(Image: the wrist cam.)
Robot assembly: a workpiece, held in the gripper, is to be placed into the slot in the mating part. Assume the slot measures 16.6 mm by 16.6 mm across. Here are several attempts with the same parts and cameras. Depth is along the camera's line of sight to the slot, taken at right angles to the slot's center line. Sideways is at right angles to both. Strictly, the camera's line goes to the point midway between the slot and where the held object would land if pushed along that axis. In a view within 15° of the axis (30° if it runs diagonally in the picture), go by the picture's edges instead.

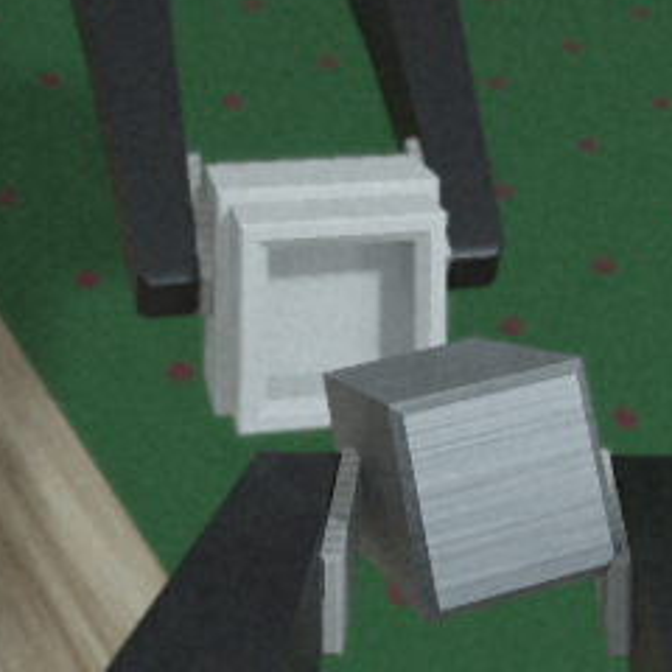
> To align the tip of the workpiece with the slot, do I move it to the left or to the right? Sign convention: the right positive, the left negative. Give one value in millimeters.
-0.4

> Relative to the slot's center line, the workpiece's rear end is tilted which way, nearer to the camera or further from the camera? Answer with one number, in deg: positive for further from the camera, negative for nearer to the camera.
-14.7

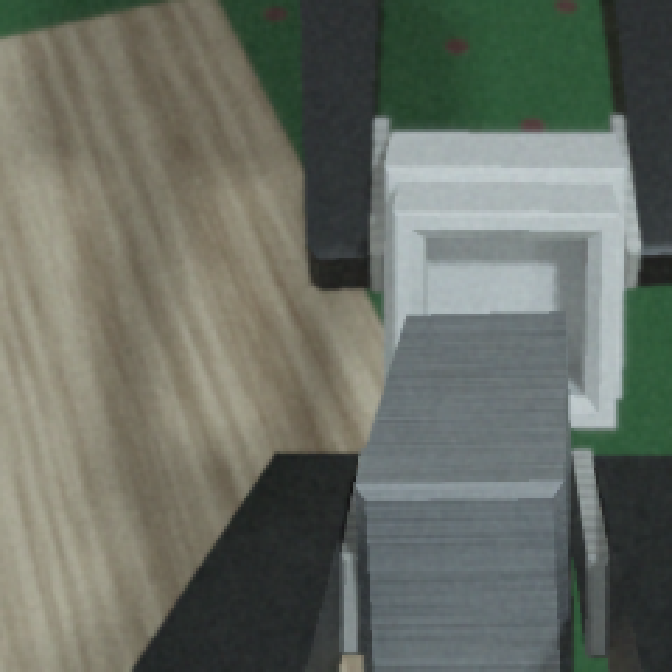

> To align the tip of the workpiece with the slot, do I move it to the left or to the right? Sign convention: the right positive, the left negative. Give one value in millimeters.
1.7

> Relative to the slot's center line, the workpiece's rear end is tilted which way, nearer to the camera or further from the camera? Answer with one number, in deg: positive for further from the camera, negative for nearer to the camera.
-3.7

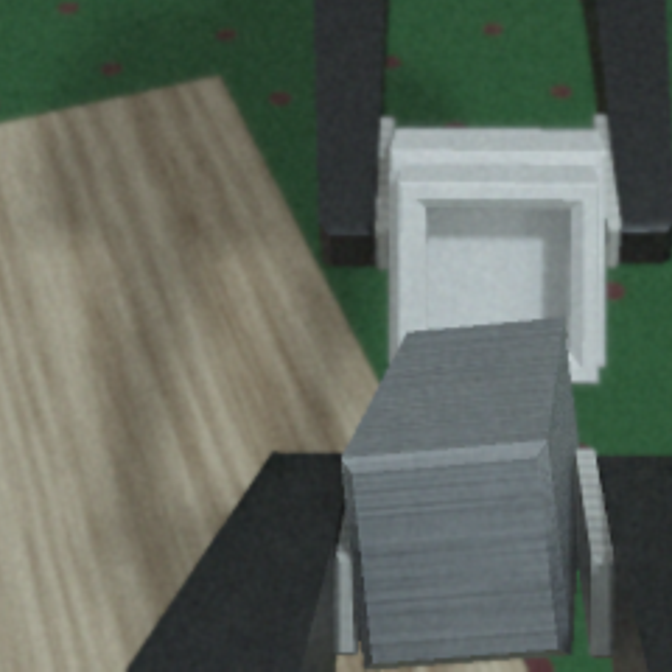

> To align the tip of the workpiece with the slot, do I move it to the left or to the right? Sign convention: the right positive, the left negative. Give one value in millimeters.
0.7

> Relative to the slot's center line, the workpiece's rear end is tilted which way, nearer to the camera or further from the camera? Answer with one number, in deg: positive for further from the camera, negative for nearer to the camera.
-4.3

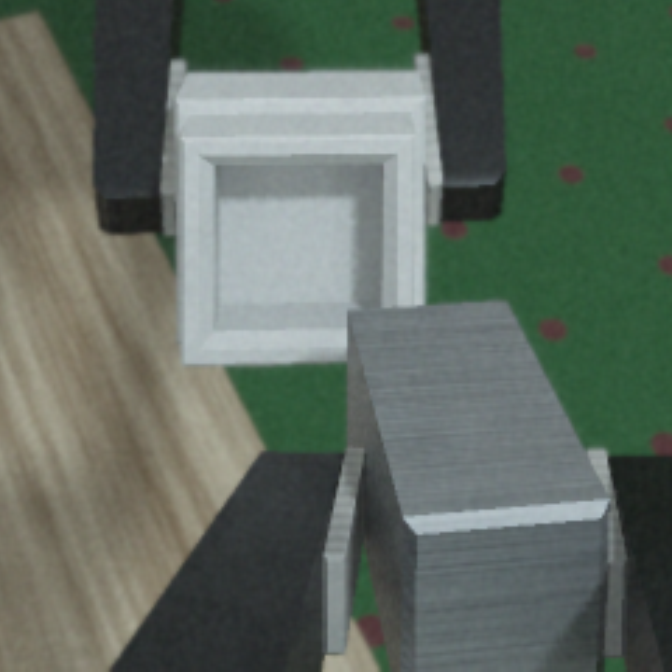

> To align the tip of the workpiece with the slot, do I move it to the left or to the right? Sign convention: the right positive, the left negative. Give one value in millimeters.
-11.5

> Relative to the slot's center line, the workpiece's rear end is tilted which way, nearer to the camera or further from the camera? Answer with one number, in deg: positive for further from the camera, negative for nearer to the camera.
3.3

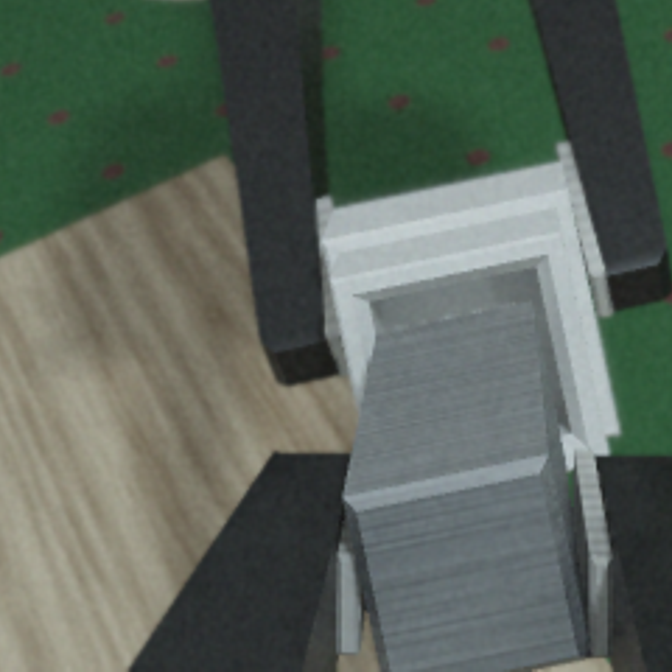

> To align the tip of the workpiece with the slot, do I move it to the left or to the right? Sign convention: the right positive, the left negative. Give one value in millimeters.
-0.1

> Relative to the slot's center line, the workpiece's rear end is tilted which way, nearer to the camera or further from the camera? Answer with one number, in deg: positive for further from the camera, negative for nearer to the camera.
0.0

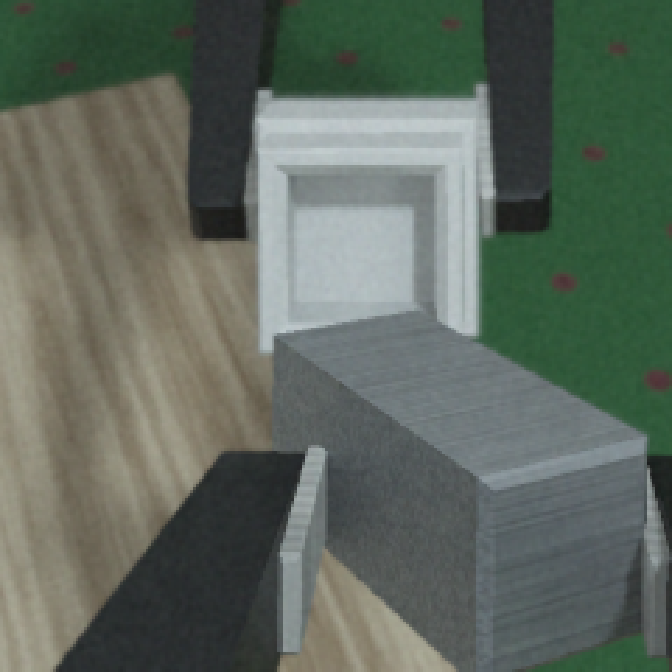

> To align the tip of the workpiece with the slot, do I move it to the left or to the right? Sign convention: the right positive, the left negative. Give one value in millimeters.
-2.0
